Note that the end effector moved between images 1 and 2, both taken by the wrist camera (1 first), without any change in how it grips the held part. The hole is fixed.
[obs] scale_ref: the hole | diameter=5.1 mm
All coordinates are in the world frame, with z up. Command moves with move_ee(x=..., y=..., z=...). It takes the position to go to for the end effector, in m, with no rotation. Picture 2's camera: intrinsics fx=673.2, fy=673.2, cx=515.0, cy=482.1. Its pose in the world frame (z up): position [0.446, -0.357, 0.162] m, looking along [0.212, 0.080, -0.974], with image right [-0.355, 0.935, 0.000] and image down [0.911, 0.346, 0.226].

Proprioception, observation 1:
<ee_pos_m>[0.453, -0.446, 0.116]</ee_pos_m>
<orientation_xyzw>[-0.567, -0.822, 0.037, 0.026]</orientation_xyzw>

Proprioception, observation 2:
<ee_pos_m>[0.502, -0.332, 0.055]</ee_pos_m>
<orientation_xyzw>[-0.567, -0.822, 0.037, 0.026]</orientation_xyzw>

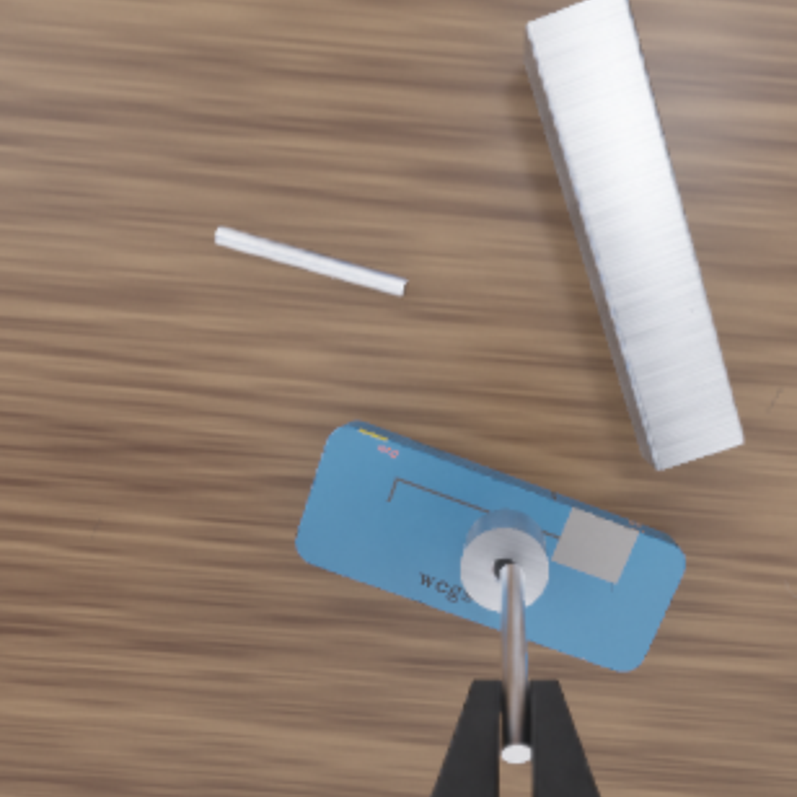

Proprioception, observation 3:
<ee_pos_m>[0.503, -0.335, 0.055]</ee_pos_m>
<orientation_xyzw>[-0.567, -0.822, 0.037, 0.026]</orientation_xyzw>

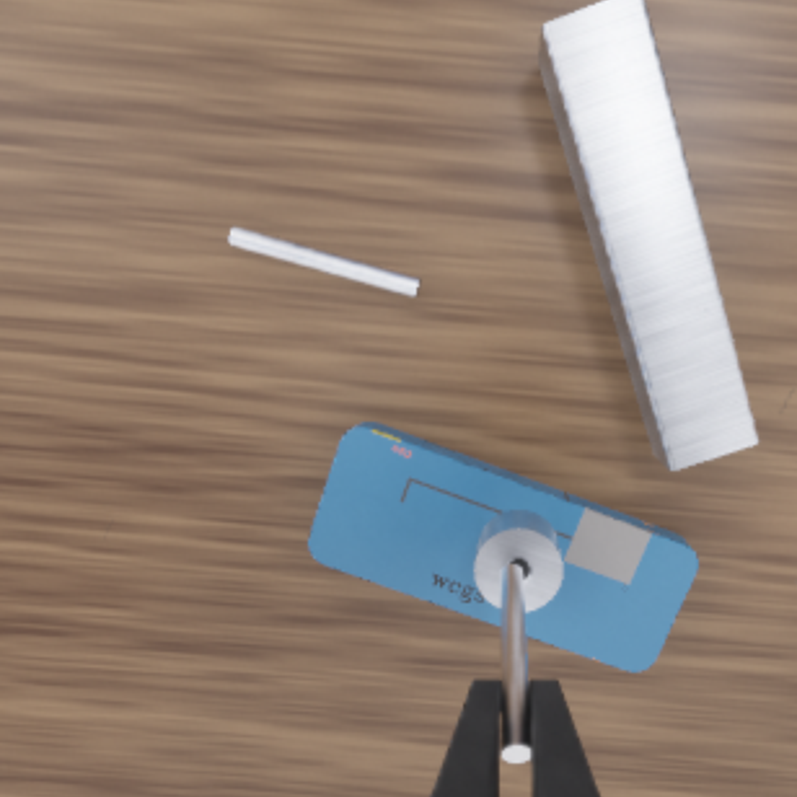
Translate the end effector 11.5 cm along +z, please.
move_ee(x=0.503, y=-0.335, z=0.170)

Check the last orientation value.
[-0.567, -0.822, 0.037, 0.026]
